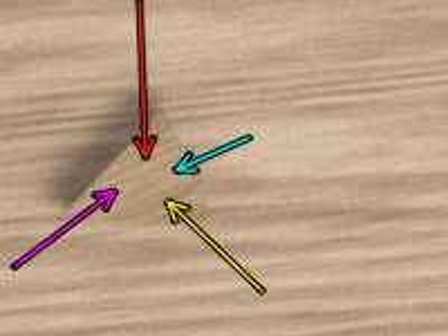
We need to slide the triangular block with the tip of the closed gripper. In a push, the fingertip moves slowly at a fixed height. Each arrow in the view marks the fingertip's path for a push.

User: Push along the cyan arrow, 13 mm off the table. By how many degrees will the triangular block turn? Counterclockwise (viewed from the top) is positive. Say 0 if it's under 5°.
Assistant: 0
